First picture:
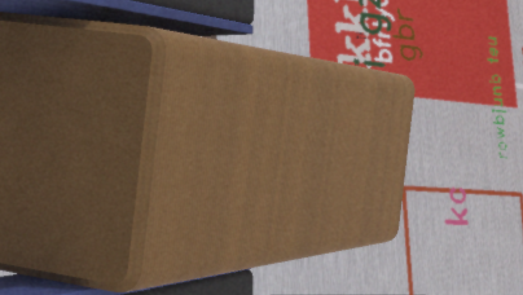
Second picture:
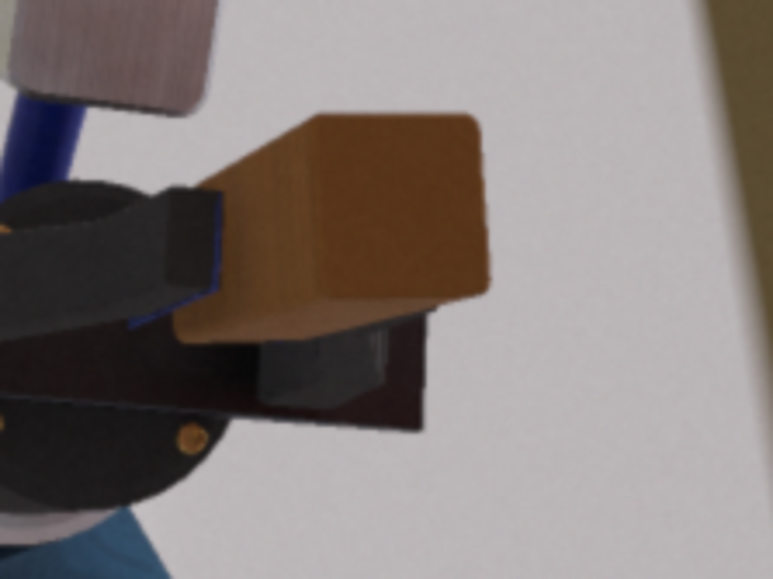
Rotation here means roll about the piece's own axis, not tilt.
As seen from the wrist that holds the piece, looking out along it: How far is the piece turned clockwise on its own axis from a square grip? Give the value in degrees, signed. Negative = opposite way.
+7

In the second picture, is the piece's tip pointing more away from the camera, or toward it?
toward

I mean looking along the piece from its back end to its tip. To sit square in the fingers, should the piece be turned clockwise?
no

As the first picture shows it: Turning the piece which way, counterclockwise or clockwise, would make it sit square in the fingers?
counterclockwise

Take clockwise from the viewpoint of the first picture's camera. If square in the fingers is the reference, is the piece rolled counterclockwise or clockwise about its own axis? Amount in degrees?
clockwise, 7 degrees
